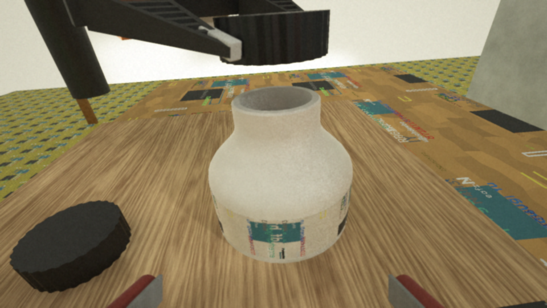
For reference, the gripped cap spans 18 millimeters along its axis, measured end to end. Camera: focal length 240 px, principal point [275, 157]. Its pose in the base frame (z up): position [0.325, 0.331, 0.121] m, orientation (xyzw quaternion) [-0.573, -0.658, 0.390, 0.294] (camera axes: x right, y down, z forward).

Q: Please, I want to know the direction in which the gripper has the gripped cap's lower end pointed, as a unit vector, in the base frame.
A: [0.00, 0.00, -1.00]
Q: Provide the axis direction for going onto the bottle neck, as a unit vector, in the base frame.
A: [0.00, 0.00, -1.00]
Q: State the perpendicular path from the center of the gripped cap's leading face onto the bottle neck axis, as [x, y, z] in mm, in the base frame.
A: [0.3, -0.3, 0.0]
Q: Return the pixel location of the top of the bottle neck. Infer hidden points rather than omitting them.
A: [275, 97]
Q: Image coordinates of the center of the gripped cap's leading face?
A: [273, 55]
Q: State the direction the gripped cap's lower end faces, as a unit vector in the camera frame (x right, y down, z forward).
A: [0.06, 0.85, 0.52]
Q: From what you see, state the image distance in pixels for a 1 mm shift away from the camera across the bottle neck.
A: 0.6
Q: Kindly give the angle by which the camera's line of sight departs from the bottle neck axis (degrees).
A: 72°
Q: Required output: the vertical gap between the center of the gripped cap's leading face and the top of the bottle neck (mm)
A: 21.9 mm
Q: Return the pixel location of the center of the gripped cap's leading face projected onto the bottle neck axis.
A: [273, 55]
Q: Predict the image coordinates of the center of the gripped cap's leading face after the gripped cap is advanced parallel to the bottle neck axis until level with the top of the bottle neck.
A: [276, 97]
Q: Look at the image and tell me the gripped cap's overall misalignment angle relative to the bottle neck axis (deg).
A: 0°
